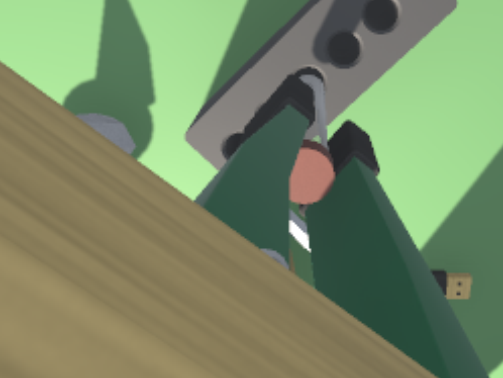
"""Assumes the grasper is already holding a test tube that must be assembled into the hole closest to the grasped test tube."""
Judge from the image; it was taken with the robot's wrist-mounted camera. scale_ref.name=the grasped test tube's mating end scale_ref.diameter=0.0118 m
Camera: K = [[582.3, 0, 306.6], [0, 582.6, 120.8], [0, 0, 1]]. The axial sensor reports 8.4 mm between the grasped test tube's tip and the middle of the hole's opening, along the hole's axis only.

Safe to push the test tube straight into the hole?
Yes. It's lined up and straight, so slide it straight in.
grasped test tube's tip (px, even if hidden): (308, 89)
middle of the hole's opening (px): (308, 83)
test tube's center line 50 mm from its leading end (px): (306, 136)
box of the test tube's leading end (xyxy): [293, 75, 322, 103]
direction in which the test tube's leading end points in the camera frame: [0.01, -0.31, 0.95]
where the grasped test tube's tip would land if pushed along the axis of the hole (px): (308, 84)
